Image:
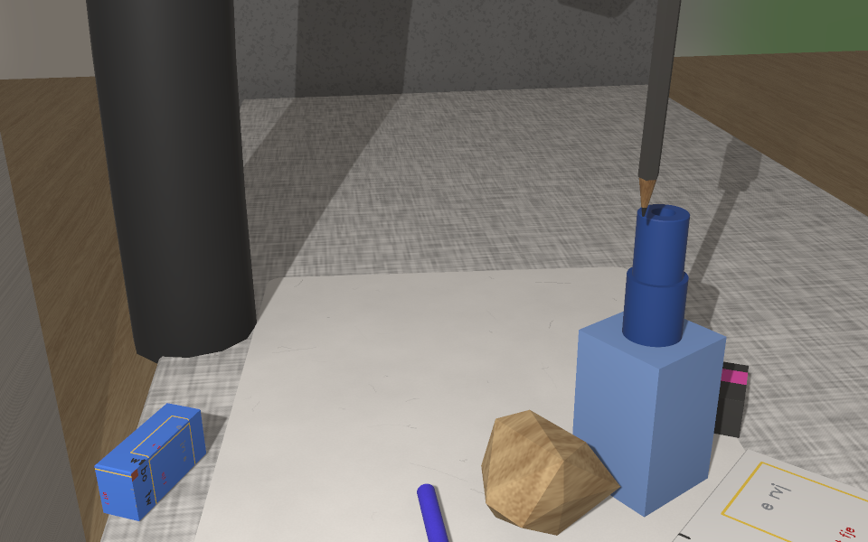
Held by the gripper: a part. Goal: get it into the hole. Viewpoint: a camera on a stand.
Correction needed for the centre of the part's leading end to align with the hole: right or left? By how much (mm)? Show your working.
Bottom at (643, 216), hole at (663, 212)
Gap along the axis ≈ 5.4 mm
Pushed straight in, it lands at (642, 230)
Its miss has a component of 19.8 px left
Scale that way ≈ 2.79 px/mm
Offset = 19.8 / 2.79 = 7.1 mm
Answer: Right, 7.1 mm
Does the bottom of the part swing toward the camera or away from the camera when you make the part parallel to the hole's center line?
Toward
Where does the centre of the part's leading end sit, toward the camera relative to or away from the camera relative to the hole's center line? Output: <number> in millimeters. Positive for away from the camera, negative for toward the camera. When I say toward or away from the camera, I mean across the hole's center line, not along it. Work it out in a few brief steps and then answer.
Bottom at (643, 216), hole at (663, 212)
Gap along the axis ≈ 5.4 mm
Pushed straight in, it lands at (642, 230)
Its miss has a component of 19.7 px toward the camera
Scale that way ≈ 0.92 px/mm
Offset = 19.7 / 0.92 = 21.4 mm
Answer: -21.4
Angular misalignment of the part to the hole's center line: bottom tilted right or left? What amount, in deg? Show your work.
Bottom at (643, 216)
50 mm back along its center line: (659, 83)
If it were straight, that would be at (655, 75)
The difference has a component of 5.1 px right
At about 3.11 px/mm, that's 5.1 / 3.11 = 1.6 mm
Its tail end leans asin(1.6 / 50) = 2° that way, so its bottom points left
Answer: Left, 2°
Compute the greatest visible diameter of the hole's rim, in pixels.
25 px
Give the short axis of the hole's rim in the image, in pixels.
8 px
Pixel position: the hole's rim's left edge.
(651, 211)
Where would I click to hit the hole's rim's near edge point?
(663, 216)
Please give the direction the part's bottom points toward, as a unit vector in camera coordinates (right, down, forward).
[0.02, 0.84, 0.55]
